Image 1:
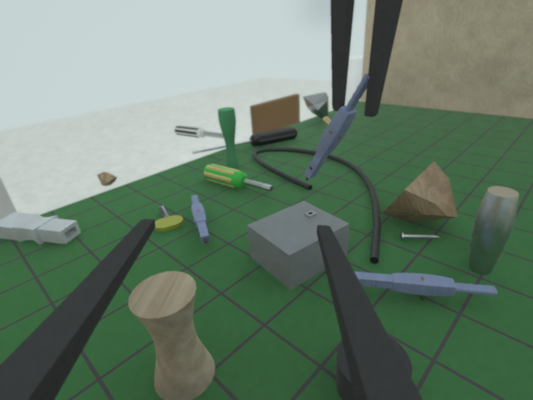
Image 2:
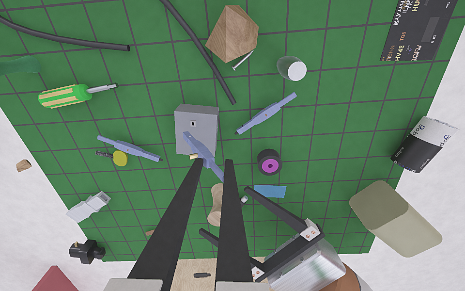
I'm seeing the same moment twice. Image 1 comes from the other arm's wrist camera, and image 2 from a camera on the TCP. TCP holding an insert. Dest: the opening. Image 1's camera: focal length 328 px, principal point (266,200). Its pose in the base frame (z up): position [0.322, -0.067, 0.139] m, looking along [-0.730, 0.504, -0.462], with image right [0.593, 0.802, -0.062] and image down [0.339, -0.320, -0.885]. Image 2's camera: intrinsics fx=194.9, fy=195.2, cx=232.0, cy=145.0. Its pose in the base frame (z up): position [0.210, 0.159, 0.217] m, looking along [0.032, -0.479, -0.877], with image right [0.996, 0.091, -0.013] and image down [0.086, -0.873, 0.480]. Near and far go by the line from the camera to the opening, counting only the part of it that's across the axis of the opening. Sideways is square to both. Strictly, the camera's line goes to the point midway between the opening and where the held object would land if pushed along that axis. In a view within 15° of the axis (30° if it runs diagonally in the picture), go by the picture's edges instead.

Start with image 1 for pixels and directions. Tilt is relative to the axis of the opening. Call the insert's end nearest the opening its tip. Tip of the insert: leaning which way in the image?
Left
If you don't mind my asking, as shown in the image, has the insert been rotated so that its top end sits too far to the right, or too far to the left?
Its top end sits 23° too far to the right.
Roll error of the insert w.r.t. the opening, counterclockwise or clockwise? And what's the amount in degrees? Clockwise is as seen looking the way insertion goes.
Hard to tell from this view: probably between 33° clockwise and 38° counterclockwise. I'd look again from closer, or from another side.
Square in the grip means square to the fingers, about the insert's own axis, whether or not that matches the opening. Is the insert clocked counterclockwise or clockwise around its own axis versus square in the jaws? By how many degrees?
Can't tell exactly from this view: probably between 40° clockwise and 31° counterclockwise. I'd look again from closer, or from another side.
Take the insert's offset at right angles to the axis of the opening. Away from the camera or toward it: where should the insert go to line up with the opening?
Toward it
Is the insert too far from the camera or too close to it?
Too far from the camera, by 3 mm.
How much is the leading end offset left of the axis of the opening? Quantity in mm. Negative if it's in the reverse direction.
2
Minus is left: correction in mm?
2 mm
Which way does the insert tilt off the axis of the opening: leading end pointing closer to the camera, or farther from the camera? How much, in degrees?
23° farther
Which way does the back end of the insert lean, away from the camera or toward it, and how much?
Toward the camera, 23 degrees.
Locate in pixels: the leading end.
(306,179)
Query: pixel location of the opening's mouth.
(310,213)
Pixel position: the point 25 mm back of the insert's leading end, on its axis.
(321,154)
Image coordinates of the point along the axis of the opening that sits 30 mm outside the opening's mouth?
(310,174)
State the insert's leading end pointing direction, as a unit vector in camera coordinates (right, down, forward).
[-0.29, 0.59, 0.75]
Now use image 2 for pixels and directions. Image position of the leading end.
(183,132)
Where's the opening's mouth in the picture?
(193,123)
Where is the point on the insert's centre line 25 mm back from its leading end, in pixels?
(193,143)
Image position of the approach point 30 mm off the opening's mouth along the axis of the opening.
(187,135)
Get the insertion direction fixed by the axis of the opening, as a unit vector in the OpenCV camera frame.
[0.01, -0.48, 0.88]
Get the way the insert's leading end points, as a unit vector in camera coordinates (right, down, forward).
[-0.51, -0.42, 0.75]
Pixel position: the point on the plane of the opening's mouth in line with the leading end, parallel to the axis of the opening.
(189,123)
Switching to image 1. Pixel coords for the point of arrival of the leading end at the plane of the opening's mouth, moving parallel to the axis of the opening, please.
(307,210)
